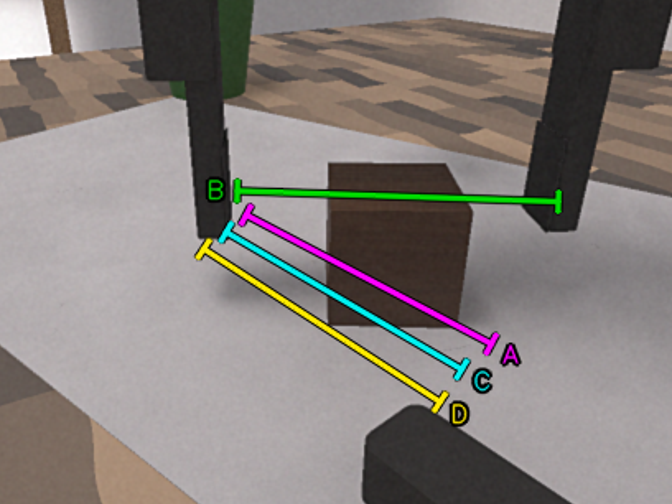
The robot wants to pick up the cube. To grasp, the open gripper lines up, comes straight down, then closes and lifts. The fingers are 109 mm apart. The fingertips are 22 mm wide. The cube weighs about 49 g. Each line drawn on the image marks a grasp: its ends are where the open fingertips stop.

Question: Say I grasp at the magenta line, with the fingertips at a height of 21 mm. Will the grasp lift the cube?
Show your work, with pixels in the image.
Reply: Open fingertips: (246, 214) and (491, 343)
Way in: clear.
The fingers overlap it by 22 mm from their tips.
They meet a corner or a slope.
That's too steep for friction to hold.
Answer: No.
